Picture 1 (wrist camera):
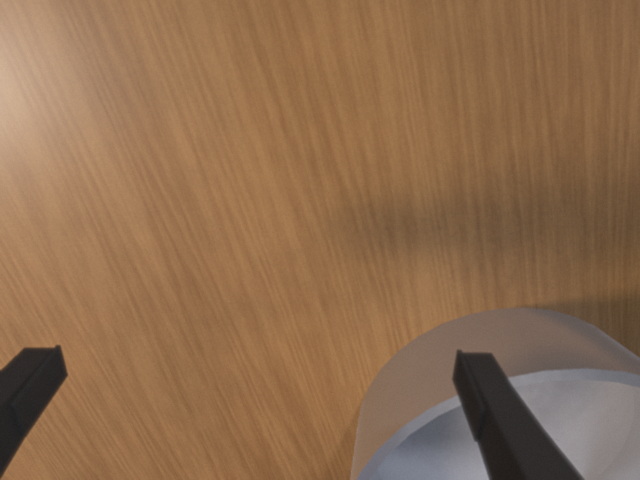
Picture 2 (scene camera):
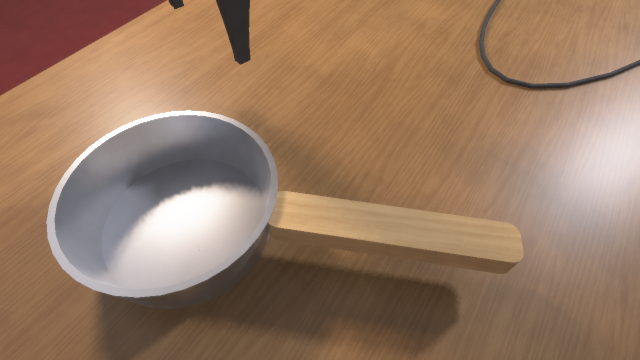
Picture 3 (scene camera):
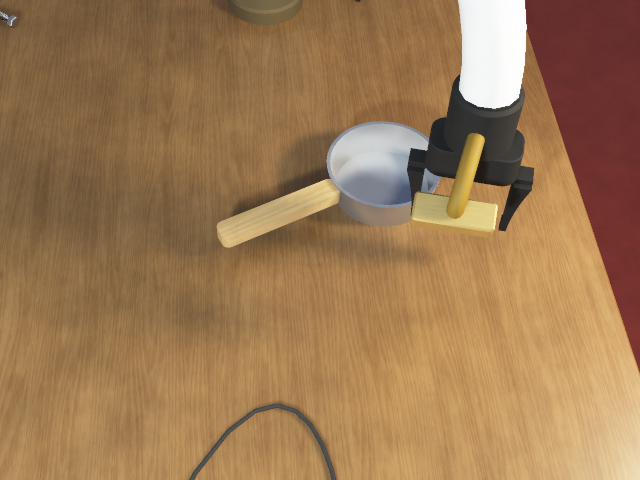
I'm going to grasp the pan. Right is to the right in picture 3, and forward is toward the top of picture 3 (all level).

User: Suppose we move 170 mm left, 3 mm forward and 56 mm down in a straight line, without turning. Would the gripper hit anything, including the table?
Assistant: Yes.
